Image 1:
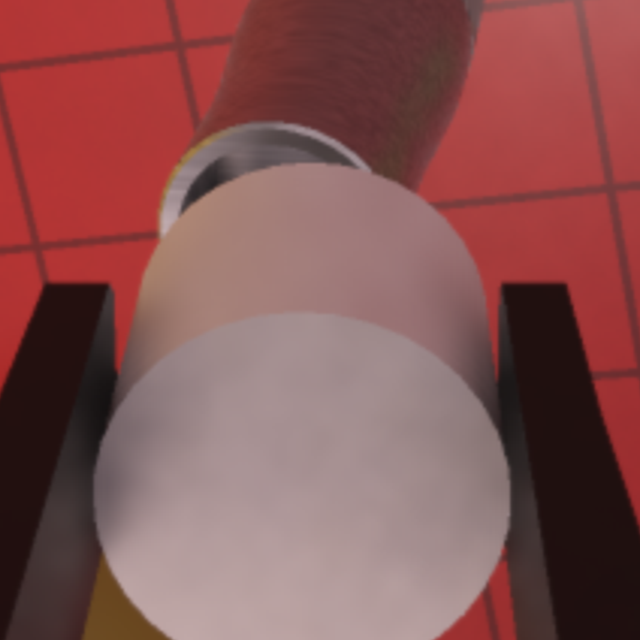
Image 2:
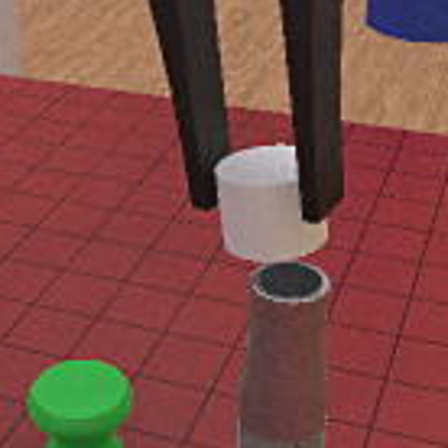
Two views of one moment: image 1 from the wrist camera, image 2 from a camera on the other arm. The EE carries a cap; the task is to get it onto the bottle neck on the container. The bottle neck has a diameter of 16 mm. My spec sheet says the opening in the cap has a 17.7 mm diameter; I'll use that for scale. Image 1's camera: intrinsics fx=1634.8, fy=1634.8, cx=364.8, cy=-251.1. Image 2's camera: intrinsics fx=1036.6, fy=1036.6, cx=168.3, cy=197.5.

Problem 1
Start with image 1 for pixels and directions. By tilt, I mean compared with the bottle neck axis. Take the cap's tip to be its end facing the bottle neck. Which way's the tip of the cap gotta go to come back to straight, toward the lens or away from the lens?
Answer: Toward

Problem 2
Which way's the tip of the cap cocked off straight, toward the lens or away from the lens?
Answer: Away

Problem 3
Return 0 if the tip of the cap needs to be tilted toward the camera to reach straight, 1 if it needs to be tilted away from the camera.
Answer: 0

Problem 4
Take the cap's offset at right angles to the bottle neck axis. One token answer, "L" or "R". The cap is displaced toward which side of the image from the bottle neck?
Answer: R

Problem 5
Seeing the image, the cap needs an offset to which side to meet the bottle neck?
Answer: The left

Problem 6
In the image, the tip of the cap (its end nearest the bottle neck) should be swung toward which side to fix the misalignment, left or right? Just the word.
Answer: right

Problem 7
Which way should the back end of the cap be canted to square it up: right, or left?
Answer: It should be canted left.

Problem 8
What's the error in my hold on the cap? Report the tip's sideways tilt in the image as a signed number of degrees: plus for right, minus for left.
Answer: -8°
